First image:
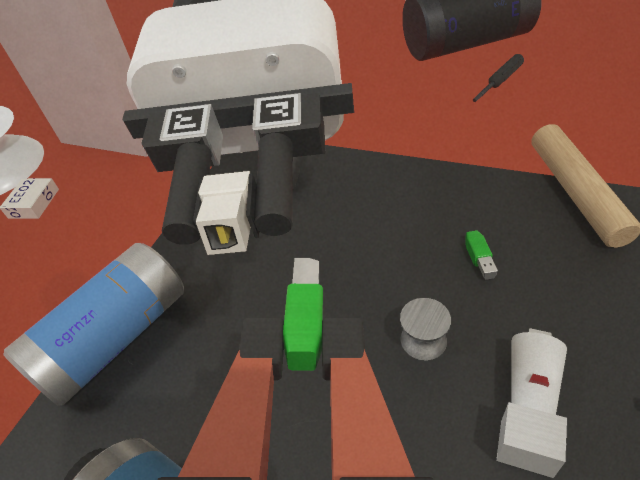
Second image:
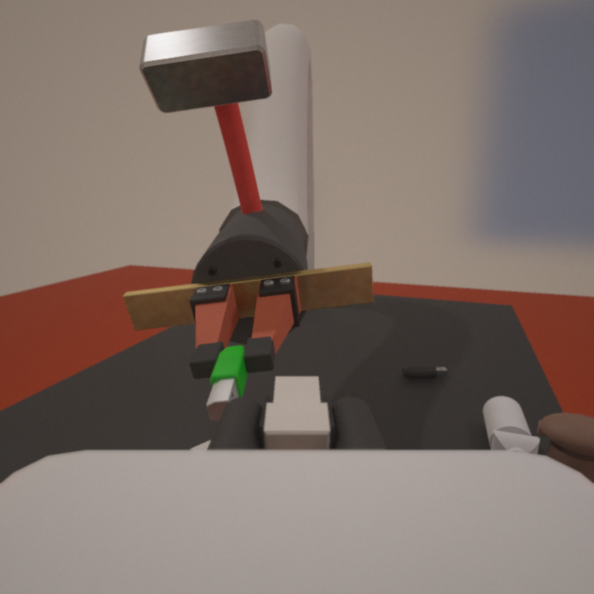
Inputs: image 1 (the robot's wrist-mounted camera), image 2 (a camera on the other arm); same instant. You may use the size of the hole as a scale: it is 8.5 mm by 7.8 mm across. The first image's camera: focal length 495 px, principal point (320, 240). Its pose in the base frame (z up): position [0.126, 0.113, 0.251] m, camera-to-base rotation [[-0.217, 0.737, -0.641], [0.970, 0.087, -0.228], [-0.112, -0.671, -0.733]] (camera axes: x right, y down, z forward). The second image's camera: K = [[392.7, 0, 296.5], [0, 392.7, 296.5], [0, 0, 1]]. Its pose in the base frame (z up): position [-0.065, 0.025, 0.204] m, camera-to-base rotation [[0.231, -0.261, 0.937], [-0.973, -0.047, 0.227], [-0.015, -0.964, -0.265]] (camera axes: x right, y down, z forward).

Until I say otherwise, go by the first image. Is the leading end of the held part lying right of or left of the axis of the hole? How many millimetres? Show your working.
Leading end at (307, 267), hole at (221, 236)
Gap along the axis ≈ 5.4 mm
Pushed straight in, it lands at (307, 255)
Its miss has a component of 87.7 px right
Scale that way ≈ 3.27 px/mm
Offset = 87.7 / 3.27 = 26.8 mm
Final answer: Right, 26.8 mm
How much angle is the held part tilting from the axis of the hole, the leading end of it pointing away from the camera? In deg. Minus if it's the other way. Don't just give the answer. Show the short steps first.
If it were straight, the held part would be seen about 42° from end-on
It's seen about 43° from end-on
Its back end leans 43 - 42 = 1° farther from the camera, so its leading end points closer to the camera
Final answer: -1
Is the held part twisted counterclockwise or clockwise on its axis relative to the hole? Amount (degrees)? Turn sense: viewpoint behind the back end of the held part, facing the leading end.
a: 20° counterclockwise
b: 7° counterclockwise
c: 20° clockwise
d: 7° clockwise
d
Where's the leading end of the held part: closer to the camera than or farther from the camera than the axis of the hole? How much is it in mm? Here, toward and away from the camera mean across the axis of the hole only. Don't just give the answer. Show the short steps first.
The first image: leading end at (307, 267), hole at (221, 236)
The second image: leading end at (219, 411), hole at (297, 395)
Let g be the gap along the axis, d the offset away from the first image's camera, and s the offset to the right in the first image
s ≈ 26.8 mm
In the first image it looks 2.8 mm out along the axis: 0.65 g + 0.76 d - 0.1 s = 2.8
In the second image it looks -5.2 mm out along the axis: 0.61 g - 0.75 d - 0.24 s = -5.2
Solving: g = 5.3 mm, d = 2.7 mm
Final answer: Farther, 2.7 mm
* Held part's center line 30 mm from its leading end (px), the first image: (302, 346)
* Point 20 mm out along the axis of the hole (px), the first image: (209, 283)
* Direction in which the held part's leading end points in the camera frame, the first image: [0.02, -0.64, 0.77]
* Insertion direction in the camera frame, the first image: [0.00, -0.63, 0.78]
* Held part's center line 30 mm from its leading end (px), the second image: (234, 360)
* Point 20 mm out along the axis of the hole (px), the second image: (297, 358)
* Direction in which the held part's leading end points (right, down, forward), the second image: [-0.02, 0.39, -0.92]
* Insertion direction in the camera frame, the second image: [0.00, 0.40, -0.92]
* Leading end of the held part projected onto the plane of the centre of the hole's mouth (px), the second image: (216, 423)
